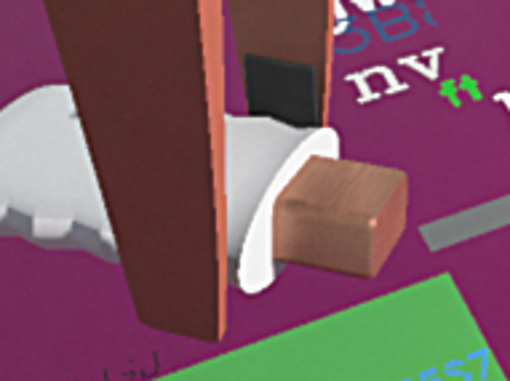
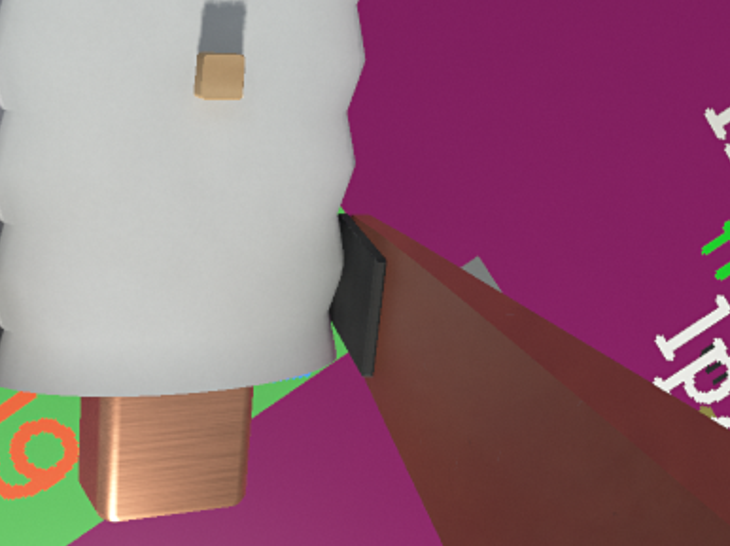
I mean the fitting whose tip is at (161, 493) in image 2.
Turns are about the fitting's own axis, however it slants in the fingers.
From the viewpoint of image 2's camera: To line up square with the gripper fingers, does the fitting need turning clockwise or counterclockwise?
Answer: Clockwise

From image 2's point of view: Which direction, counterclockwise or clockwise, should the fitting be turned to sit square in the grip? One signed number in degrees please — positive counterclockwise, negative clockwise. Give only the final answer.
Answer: -17

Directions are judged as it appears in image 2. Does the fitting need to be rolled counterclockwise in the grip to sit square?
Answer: No

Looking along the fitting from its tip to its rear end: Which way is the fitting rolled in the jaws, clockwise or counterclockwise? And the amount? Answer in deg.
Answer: Clockwise, 17 deg
